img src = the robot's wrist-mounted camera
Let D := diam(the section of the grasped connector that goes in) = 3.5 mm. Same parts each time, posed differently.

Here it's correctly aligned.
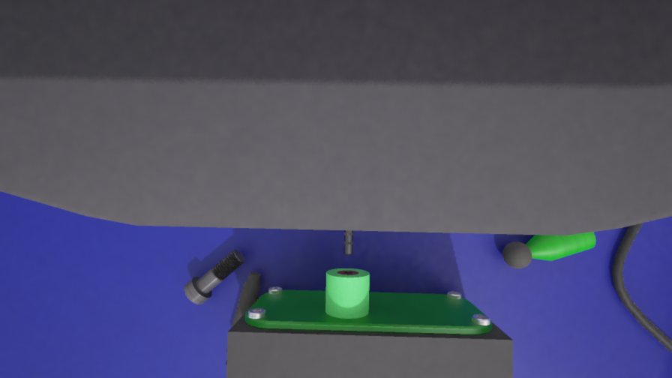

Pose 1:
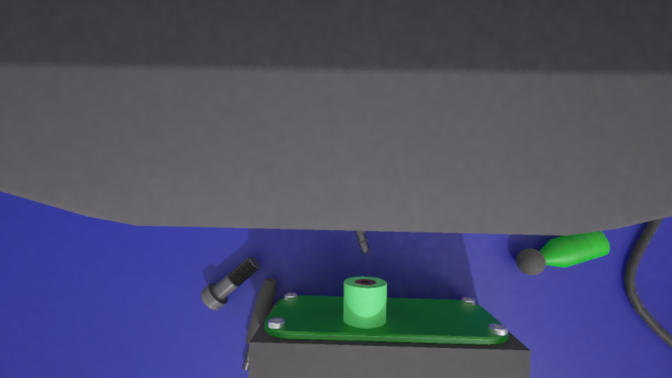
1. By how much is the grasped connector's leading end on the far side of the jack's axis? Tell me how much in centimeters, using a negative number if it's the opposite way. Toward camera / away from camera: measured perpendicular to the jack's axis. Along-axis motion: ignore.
-0.10
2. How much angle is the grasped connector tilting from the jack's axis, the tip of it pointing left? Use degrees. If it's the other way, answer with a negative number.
-17.6
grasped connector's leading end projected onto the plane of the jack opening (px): x=365, y=282
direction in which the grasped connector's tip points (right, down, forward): [0.28, 0.96, -0.02]
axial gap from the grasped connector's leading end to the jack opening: 1.20 cm

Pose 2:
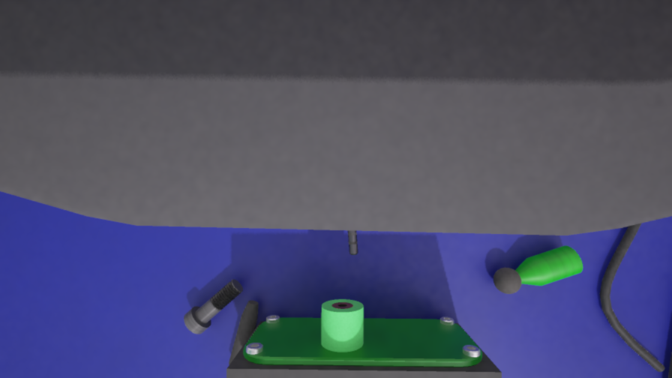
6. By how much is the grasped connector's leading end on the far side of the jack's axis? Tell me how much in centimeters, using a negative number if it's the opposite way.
-0.46
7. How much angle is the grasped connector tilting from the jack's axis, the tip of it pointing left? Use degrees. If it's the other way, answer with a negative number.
-4.7
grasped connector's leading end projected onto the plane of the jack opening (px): x=353, y=309
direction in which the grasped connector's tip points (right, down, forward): [0.08, 1.00, -0.03]
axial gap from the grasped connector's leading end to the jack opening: 2.15 cm
